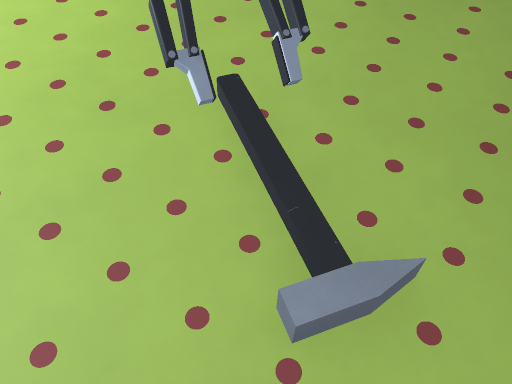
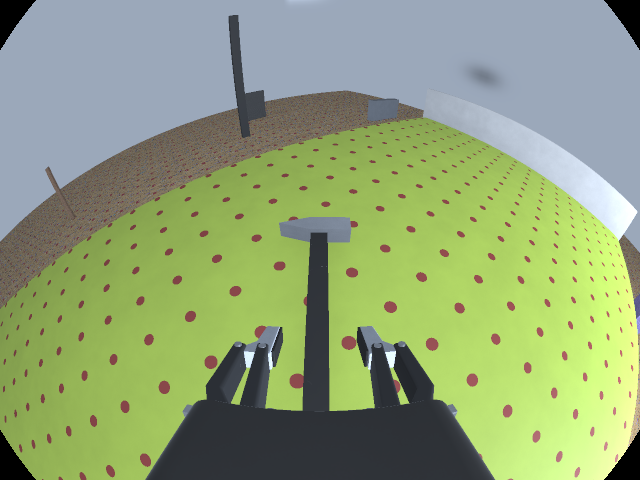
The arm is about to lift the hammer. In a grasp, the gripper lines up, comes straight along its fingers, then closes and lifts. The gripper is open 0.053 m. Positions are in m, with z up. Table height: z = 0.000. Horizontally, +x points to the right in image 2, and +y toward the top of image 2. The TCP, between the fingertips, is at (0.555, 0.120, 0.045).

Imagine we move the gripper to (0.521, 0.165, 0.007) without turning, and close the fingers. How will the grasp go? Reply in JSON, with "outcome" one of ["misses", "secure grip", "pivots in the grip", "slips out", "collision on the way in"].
{"outcome": "collision on the way in"}

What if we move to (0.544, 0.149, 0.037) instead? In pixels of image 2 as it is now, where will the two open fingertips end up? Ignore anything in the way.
(273, 304) and (338, 304)

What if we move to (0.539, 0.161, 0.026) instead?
(272, 298) and (332, 298)

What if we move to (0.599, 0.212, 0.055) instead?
(339, 234) and (393, 234)

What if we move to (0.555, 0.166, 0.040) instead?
(288, 285) and (351, 285)

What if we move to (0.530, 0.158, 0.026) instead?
(261, 301) and (321, 302)

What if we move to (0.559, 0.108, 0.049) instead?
(287, 348) and (365, 347)
